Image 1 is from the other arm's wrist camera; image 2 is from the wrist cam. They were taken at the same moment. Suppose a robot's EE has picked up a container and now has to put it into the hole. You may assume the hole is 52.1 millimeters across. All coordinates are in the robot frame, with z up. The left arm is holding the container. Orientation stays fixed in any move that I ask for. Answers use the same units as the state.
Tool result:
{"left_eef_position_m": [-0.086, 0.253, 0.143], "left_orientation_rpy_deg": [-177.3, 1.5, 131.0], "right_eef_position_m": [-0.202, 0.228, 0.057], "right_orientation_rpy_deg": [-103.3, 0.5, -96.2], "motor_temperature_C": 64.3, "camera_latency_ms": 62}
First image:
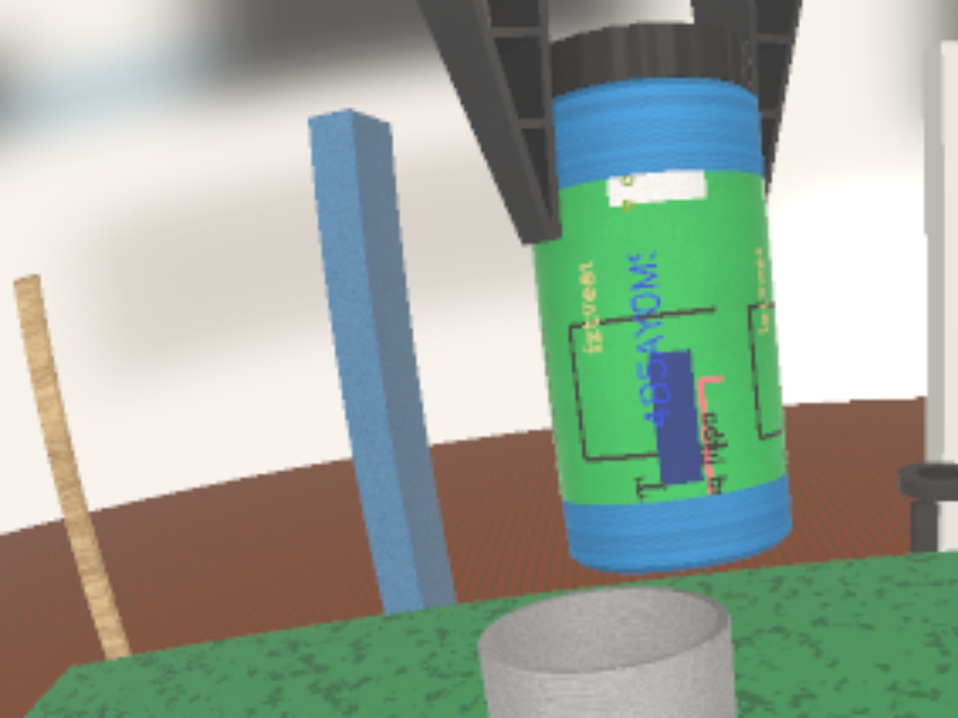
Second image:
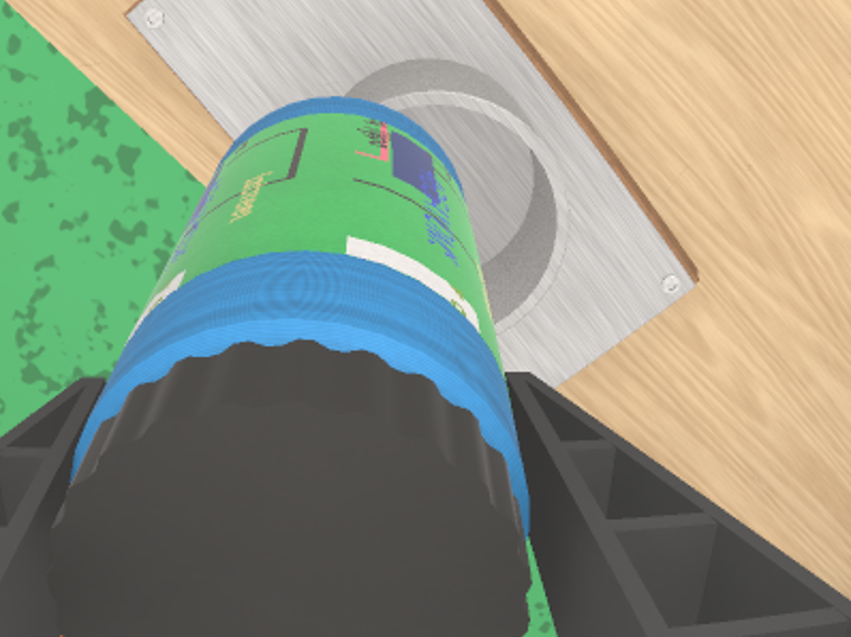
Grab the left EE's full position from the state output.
[-0.086, 0.253, 0.143]
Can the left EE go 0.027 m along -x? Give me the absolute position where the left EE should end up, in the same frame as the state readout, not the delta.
[-0.113, 0.253, 0.143]
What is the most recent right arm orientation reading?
[-103.3, 0.5, -96.2]
